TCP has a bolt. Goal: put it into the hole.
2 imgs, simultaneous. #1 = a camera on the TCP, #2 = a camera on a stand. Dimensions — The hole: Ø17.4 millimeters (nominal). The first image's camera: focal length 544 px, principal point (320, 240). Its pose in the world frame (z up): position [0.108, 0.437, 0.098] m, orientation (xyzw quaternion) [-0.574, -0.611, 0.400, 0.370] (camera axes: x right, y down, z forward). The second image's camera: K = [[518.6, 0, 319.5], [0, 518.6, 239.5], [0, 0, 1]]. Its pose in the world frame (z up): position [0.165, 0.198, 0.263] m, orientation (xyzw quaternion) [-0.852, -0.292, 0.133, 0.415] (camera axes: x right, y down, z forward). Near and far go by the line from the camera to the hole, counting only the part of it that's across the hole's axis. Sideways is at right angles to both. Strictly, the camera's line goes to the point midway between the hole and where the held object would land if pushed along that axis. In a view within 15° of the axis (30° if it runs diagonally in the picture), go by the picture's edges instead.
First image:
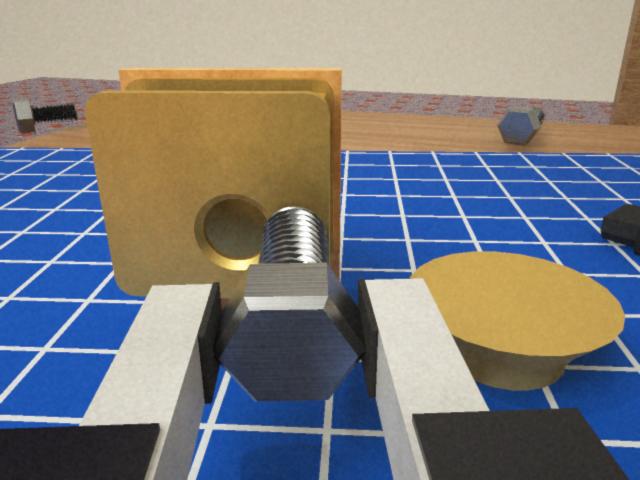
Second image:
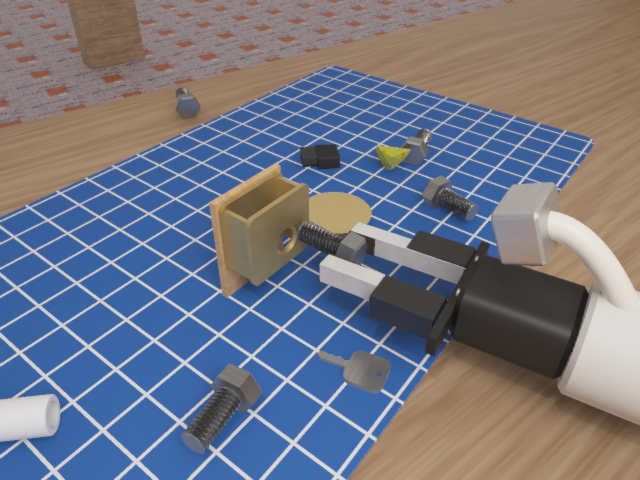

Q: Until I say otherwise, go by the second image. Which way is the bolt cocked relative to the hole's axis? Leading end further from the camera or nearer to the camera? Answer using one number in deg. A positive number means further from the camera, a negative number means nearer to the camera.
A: -8
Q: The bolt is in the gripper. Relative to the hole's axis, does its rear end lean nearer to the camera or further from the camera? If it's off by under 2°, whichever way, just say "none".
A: Further
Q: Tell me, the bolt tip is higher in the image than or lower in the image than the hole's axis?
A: Higher
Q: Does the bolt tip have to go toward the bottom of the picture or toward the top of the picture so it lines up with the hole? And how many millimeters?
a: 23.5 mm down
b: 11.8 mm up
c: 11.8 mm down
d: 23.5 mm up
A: c
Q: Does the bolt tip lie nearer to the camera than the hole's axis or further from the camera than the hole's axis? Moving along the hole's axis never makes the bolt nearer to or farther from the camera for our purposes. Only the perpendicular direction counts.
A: Further
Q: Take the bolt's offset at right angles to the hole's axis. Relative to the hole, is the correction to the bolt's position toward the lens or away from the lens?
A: Toward the lens
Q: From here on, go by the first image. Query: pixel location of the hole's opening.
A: (235, 233)
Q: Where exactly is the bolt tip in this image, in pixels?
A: (294, 232)
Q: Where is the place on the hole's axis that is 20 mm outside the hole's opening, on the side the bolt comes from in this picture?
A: (216, 268)
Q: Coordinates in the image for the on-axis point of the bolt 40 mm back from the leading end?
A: (289, 337)
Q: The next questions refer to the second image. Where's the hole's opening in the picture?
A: (287, 240)
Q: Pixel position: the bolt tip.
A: (302, 229)
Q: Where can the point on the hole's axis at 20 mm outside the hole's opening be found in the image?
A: (310, 252)
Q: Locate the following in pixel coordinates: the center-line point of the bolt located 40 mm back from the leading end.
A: (351, 254)
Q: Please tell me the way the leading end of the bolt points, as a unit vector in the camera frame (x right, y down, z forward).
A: [-0.83, -0.43, 0.34]
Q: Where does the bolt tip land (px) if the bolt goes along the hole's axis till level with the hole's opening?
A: (301, 228)
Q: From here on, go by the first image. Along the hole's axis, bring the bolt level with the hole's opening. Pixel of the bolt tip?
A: (295, 230)
